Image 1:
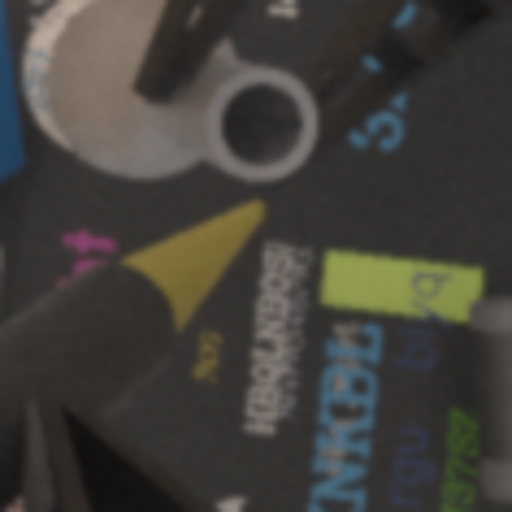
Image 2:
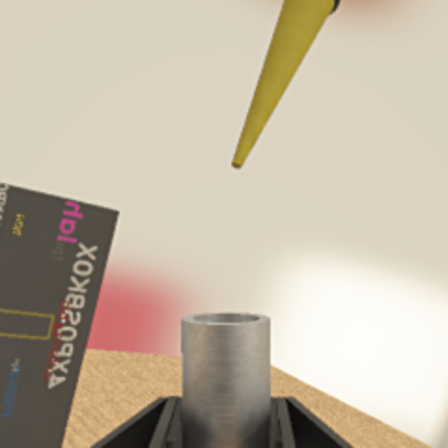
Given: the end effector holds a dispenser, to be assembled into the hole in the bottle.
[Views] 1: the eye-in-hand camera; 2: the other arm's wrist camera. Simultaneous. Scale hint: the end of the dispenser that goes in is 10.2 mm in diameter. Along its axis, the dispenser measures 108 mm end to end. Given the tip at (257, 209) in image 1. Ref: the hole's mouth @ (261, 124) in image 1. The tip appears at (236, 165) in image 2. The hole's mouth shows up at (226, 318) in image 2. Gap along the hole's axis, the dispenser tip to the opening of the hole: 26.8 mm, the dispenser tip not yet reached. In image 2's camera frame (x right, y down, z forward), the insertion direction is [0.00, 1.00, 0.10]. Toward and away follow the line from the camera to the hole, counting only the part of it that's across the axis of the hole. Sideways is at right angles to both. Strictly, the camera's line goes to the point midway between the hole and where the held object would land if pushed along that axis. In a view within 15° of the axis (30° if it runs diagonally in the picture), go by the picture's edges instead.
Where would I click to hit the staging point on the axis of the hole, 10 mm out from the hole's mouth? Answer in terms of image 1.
(283, 132)

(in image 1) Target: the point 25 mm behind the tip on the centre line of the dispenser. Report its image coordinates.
(185, 267)

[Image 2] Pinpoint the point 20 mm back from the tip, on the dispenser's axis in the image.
(272, 83)

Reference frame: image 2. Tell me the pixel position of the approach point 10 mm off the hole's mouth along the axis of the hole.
(226, 260)

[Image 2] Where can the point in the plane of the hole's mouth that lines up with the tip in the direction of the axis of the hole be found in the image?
(236, 309)

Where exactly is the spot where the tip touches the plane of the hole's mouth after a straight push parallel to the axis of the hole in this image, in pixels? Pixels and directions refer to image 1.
(203, 180)

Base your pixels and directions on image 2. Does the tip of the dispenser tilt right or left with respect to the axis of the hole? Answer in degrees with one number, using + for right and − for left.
-21

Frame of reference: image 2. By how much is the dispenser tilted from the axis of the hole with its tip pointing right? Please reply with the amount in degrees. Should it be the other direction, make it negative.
-21

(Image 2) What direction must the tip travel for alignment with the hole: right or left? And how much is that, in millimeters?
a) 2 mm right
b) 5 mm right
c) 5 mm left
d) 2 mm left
d

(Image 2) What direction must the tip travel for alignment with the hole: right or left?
left

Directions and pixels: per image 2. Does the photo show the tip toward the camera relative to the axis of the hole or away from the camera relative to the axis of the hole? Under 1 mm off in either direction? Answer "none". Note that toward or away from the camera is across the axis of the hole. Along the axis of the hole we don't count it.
away

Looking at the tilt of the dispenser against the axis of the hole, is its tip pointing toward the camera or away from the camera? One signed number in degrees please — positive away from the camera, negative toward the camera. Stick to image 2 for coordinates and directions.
-27

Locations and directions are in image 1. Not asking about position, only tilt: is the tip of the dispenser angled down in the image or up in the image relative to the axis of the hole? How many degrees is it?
19 degrees up

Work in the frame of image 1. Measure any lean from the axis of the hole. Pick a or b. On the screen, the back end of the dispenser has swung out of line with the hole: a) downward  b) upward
a
